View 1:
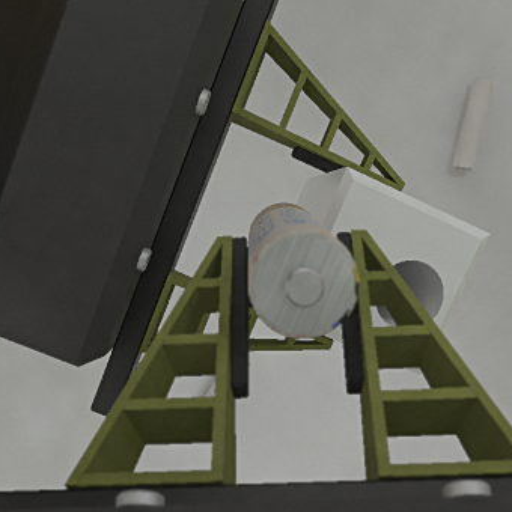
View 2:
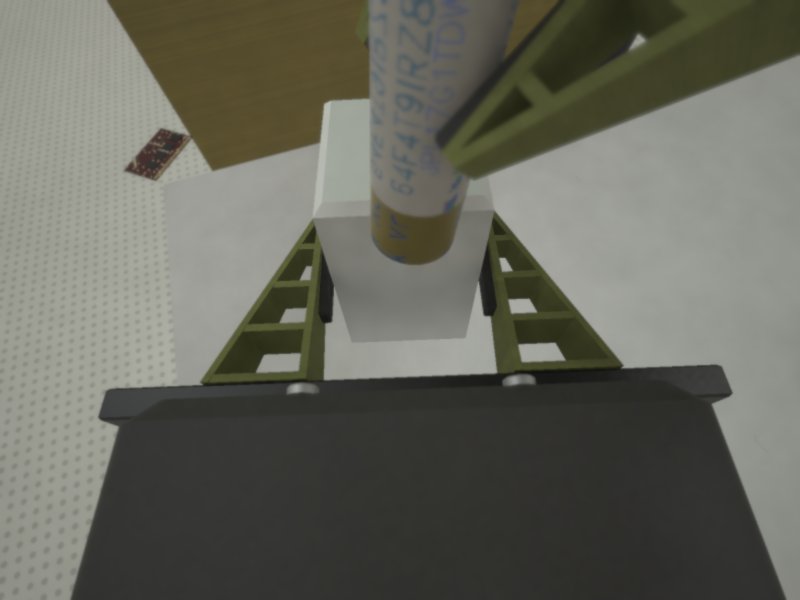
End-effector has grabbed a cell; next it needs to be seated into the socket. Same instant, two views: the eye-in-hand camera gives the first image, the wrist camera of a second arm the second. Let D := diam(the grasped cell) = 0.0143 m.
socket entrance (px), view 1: [409, 295]
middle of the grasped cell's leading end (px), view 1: [283, 238]
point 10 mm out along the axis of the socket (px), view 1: [425, 302]
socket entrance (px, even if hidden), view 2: [408, 123]
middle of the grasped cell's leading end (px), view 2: [412, 231]
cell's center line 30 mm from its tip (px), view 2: [435, 57]
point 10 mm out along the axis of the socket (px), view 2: [407, 77]
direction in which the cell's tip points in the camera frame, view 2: [-0.06, 0.49, 0.87]
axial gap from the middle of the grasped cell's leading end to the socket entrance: 1 mm
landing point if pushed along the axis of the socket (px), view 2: [412, 234]
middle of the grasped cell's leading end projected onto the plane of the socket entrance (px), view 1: [283, 238]
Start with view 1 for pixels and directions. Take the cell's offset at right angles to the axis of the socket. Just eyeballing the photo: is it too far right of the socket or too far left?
It's too far left.
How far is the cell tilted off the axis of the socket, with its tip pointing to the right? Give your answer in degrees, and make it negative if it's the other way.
3.5
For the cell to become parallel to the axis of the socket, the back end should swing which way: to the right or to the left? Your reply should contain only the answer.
right
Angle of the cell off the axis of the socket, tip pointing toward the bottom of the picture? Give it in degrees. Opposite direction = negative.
-4.3
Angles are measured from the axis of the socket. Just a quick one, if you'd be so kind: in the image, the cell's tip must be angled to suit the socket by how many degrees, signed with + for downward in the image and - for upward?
+4.3°
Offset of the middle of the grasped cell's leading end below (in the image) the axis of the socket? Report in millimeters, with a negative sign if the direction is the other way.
-12
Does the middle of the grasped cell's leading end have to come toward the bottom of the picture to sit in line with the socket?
yes
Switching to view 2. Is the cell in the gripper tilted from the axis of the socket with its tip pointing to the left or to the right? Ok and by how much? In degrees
left, 5.4 degrees
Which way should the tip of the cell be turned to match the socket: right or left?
Right
